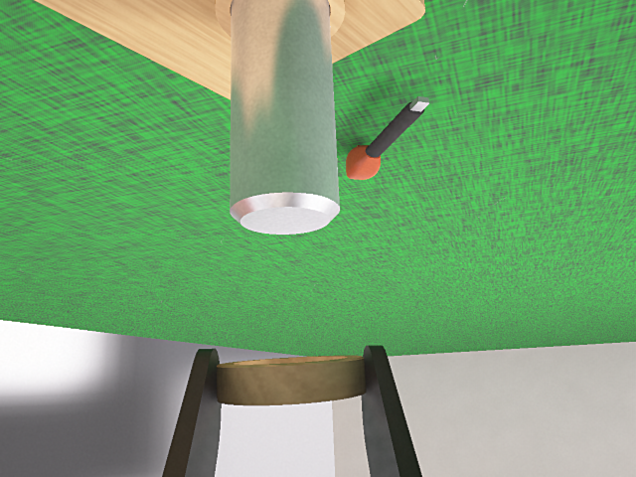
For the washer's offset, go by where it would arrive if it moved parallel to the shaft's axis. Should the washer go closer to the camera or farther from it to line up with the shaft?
Closer
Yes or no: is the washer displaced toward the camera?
No
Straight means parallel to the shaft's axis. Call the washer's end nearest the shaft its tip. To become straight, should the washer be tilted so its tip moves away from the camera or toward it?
It should be tilted so its tip moves away from the camera.
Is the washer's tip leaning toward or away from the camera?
It's leaning toward the camera.
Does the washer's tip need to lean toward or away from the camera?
It needs to lean away from the camera.
